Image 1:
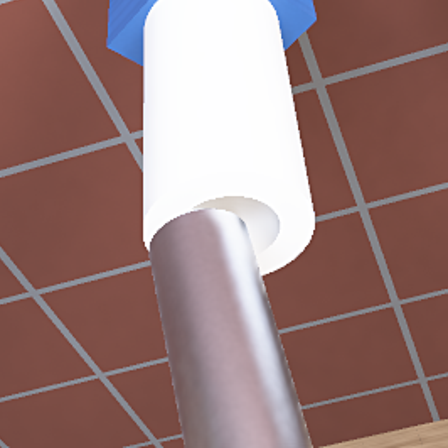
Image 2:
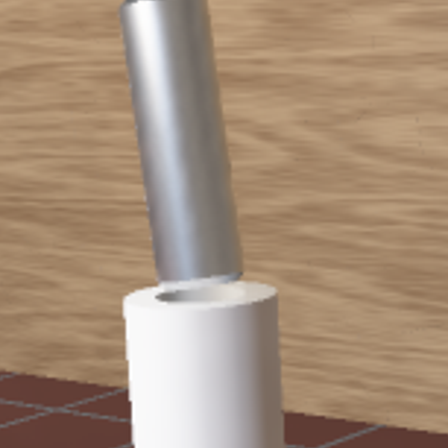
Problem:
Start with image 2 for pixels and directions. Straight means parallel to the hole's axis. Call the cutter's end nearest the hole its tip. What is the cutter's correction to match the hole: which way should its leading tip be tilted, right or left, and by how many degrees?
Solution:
Left, 5 degrees

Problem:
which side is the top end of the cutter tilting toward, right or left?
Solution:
left

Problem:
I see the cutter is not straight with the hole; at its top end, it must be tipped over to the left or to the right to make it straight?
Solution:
It must be tipped to the right.

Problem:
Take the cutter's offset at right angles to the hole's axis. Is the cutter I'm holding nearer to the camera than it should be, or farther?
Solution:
It's nearer than it should be.

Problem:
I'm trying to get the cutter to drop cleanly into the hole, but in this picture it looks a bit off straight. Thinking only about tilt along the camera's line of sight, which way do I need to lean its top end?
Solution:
Toward the camera

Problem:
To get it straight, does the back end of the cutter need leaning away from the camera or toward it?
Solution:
Toward the camera

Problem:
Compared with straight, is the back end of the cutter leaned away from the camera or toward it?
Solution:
Away from the camera
